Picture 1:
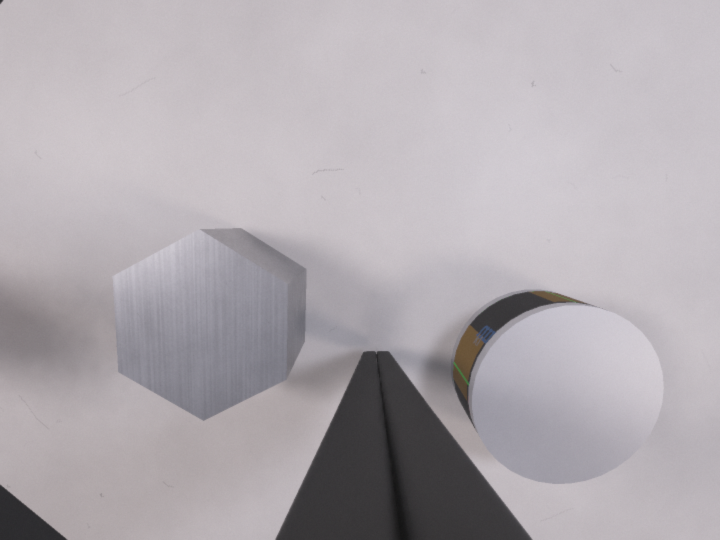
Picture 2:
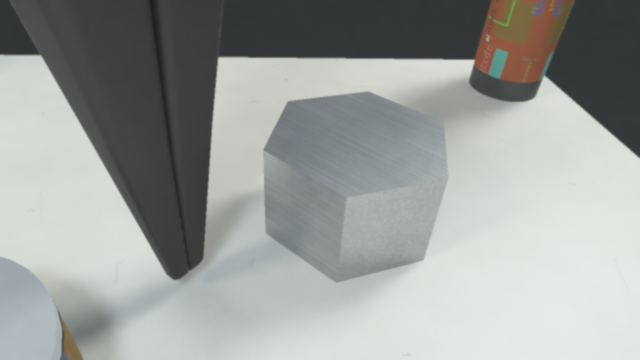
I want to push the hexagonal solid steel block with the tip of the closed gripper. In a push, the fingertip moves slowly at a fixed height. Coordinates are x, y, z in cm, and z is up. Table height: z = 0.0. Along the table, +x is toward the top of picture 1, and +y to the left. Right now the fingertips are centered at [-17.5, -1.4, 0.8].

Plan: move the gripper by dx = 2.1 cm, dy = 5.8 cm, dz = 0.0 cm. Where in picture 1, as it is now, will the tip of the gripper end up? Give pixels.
[264, 315]

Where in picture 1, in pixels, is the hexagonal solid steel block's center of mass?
[224, 314]

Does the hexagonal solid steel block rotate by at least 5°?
No
